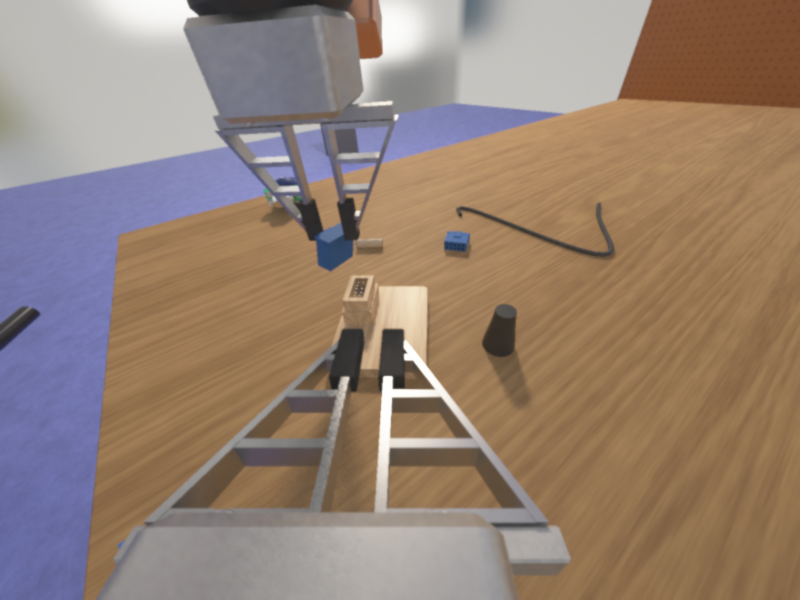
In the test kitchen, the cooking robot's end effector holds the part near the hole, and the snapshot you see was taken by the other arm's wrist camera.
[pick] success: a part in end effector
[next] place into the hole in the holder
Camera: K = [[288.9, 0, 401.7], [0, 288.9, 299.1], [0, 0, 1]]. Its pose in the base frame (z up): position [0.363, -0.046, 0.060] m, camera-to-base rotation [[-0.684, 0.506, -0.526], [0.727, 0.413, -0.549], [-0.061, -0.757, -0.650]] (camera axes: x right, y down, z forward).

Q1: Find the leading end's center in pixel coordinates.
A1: (336, 261)
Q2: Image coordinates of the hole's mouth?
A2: (358, 287)
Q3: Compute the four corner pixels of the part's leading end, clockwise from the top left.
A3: (317, 265), (340, 251), (353, 256), (330, 272)
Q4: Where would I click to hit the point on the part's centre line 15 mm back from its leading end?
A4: (335, 242)
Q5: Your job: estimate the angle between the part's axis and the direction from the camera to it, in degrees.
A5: 56 deg
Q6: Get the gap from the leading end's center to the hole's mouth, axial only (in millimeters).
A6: 29.9 mm
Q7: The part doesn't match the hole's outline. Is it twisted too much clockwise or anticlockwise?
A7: clockwise
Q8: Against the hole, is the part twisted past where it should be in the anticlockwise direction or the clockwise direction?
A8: clockwise
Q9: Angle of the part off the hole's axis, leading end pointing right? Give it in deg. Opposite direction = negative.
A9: -10
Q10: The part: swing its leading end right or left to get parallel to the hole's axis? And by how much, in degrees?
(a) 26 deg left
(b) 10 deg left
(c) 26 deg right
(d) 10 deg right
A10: d
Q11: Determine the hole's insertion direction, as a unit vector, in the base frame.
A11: [0.00, 0.00, -1.00]
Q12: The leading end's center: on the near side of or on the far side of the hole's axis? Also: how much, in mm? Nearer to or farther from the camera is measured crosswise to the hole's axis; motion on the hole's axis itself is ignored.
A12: near side, 5.0 mm
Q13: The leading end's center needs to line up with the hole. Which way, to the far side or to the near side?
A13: far side
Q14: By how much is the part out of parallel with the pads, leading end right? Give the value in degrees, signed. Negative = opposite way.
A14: -11
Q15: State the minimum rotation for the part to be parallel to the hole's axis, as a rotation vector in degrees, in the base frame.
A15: [8, 7, 0]
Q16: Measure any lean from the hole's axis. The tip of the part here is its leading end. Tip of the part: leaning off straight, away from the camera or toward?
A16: Away
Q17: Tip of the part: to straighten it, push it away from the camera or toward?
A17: Toward
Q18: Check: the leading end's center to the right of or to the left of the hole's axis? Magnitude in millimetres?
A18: left, 11.9 mm
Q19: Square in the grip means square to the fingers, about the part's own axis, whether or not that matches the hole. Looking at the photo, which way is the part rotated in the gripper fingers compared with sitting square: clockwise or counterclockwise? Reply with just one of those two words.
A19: clockwise
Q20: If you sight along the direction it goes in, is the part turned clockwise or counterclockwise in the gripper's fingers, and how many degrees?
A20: Clockwise, 25 degrees
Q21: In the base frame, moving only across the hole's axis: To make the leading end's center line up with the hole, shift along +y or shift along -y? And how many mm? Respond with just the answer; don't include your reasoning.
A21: +y, 2.0 mm
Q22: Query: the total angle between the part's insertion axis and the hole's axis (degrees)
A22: 11 deg
